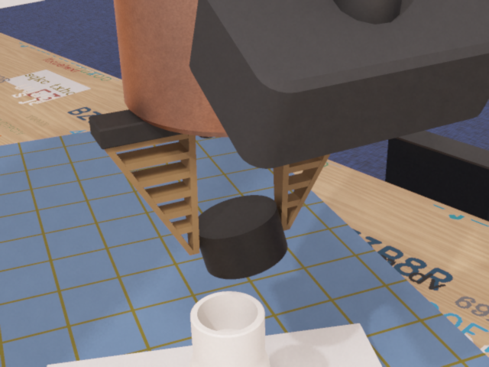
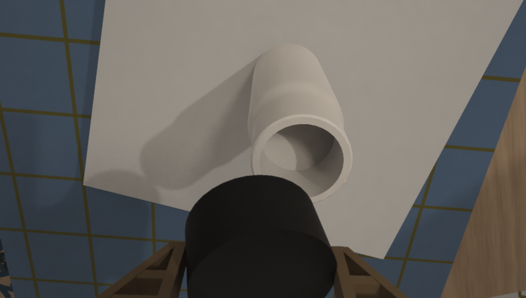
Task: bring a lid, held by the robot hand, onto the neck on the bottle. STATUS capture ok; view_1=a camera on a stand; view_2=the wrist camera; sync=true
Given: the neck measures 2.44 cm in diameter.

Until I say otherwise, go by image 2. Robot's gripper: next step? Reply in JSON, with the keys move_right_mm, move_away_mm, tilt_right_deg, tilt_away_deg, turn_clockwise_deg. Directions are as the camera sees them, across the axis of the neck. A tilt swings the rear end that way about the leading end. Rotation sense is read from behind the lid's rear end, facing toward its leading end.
{"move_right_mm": 12.0, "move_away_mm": -7.7, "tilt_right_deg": -11, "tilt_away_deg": -9, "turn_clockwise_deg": 0}
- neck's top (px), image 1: [227, 312]
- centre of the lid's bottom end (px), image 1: [246, 255]
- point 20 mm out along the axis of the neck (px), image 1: [225, 261]
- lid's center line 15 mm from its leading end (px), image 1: [235, 217]
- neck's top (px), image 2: [301, 162]
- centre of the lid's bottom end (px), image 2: [251, 225]
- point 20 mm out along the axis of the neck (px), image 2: [309, 210]
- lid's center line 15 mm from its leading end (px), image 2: [263, 282]
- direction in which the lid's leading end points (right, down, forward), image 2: [-0.18, -0.56, 0.81]
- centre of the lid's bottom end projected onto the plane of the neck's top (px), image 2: [253, 192]
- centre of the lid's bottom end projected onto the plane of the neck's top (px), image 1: [247, 289]
